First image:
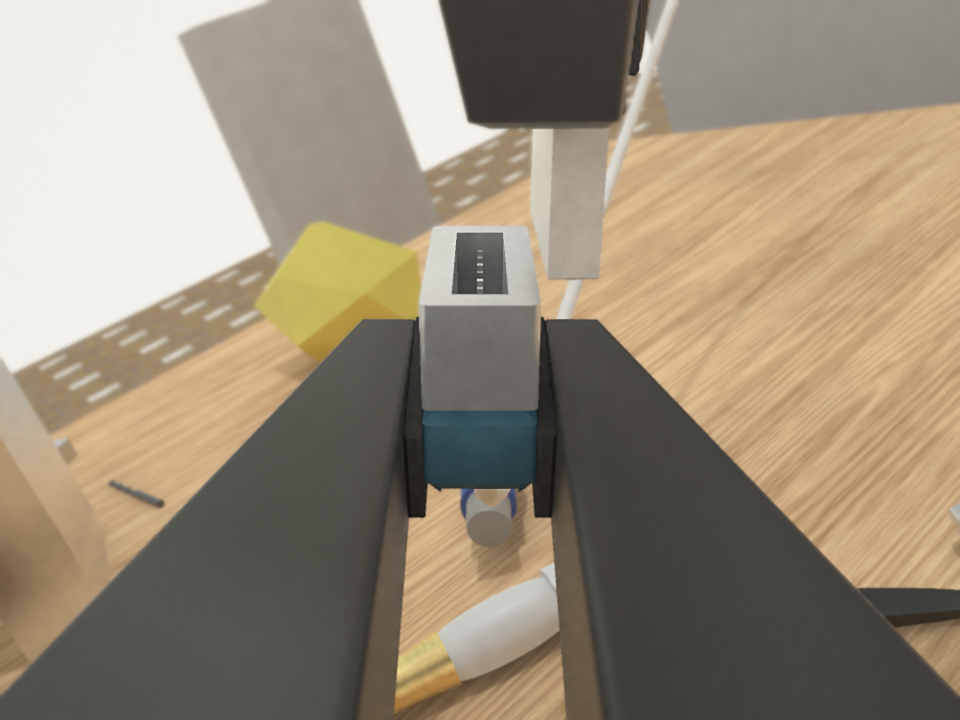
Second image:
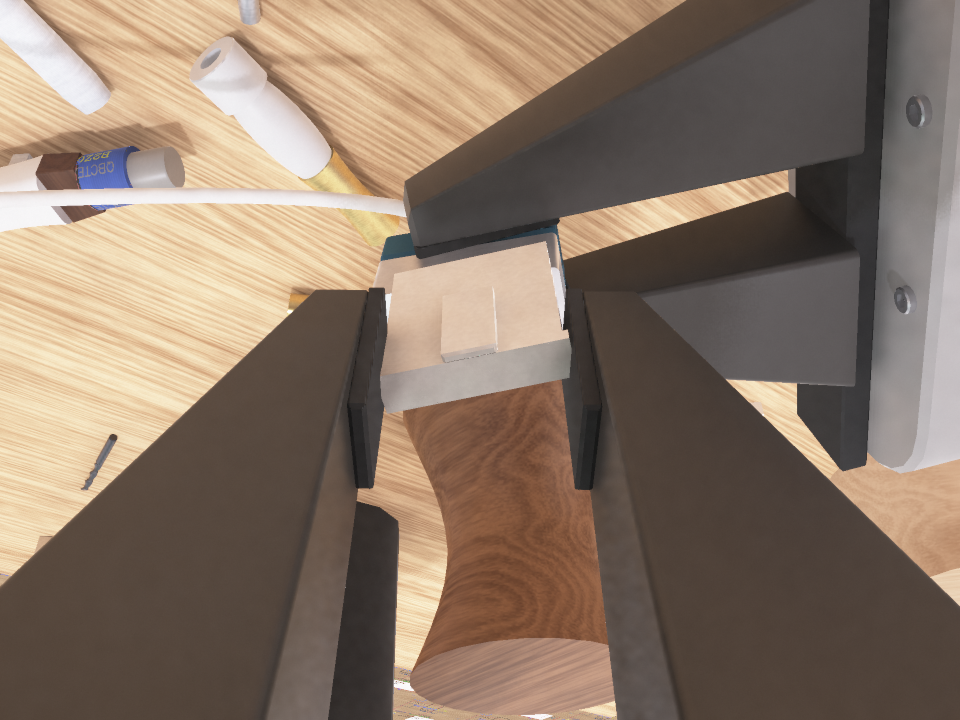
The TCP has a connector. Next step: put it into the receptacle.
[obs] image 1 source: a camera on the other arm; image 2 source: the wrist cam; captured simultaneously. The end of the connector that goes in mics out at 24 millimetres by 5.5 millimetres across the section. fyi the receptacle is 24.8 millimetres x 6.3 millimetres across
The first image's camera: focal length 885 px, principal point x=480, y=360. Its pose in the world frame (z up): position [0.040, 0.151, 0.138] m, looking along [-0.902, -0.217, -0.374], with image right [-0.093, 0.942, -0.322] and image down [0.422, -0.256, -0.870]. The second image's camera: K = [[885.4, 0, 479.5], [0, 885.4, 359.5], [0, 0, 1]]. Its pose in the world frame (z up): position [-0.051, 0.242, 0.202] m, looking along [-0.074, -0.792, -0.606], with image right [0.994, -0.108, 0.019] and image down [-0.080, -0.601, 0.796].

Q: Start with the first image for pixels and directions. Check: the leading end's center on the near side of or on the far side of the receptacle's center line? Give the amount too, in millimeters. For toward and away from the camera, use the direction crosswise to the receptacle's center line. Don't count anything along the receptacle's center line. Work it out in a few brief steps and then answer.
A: The first image: leading end at x=560, y=242, receptacle at x=480, y=260
The second image: leading end at x=473, y=272, receptacle at x=469, y=316
Let g be the gap along the axis, d the offset away from the first image's camera, and s the offset to the right in the first image
s ≈ 9.7 mm
In the first image it looks 2.1 mm out along the axis: 0.95 g + 0.3 d - 0.01 s = 2.1
In the second image it looks -0.1 mm across the axis (right is positive): -0.97 d - 0.24 s = -0.1
Solving: g = 3.0 mm, d = -2.3 mm
So: 2.3 mm to the near side

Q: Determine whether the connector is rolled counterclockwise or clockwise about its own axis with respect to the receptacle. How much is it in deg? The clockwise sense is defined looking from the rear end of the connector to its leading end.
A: 1° counterclockwise

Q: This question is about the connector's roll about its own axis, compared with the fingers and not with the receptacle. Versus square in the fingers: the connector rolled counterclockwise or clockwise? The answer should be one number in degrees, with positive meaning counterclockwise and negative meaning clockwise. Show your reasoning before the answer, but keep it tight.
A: Across its leading end, its midline runs from x=537, y=242 to x=584, y=242
Square in the fingers, that would run from x=537, y=240 to x=584, y=244
So it's rolled about 14° counterclockwise
So: +14

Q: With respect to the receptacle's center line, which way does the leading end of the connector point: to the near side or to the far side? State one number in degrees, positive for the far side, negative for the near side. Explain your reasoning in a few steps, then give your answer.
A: Leading end at x=560, y=242
10 mm back along its center line: x=564, y=158
If it were straight, that would be at x=564, y=157
The difference has a component of 1.0 px to the near side
At about 1.76 px/mm, that's 1.0 / 1.76 = 0.6 mm
Its rear end leans asin(0.6 / 10) = 3° that way, so its leading end points to the far side
So: +3

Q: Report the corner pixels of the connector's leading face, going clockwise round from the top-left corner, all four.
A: x=530, y=211, x=572, y=211, x=598, y=280, x=547, y=281

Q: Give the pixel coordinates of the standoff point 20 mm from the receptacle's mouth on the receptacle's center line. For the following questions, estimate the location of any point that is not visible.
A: x=480, y=90

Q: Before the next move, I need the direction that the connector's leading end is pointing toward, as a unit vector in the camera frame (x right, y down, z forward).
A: [0.00, 0.89, 0.46]

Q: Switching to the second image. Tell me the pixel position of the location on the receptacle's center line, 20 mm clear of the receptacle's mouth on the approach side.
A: x=463, y=387

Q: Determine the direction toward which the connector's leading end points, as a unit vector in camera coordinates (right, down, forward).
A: [-0.02, -0.55, 0.83]

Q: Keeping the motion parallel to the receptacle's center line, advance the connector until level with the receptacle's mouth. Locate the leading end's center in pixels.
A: x=474, y=263

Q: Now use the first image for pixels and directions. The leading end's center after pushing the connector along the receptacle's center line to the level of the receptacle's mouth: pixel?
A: x=560, y=267

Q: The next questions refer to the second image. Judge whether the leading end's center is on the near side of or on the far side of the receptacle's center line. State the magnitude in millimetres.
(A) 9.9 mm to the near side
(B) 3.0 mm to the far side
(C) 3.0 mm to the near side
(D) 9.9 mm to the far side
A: A

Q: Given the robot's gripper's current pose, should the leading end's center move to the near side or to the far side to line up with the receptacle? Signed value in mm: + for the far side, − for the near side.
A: +9.9
